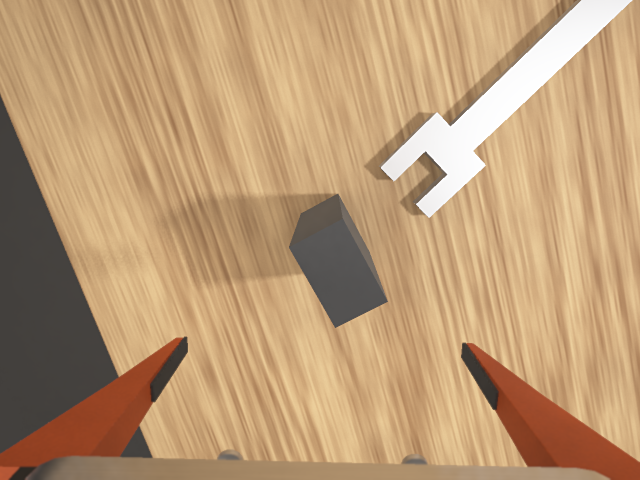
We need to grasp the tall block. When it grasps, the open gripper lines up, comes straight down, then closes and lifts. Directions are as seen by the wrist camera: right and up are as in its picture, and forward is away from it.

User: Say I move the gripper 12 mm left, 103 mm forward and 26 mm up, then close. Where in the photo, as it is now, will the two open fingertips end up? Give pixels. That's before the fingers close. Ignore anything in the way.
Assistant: [219, 258] and [384, 261]

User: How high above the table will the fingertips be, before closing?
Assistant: 79 mm

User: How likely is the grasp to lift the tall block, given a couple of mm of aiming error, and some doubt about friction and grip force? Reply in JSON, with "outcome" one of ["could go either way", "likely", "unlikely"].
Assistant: {"outcome": "likely"}

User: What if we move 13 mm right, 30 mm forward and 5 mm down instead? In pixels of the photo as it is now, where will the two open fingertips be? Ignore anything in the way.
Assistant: [240, 338] and [470, 343]

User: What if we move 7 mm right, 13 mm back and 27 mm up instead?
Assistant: [196, 267] and [495, 273]

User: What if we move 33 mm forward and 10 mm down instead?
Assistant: [210, 349] and [436, 354]

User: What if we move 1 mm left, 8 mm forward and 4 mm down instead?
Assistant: [192, 349] and [453, 354]

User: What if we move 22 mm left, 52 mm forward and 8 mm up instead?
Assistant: [173, 300] and [378, 304]

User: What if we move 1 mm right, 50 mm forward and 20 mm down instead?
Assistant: [222, 362] and [429, 366]

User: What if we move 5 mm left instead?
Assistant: [173, 344] and [447, 349]
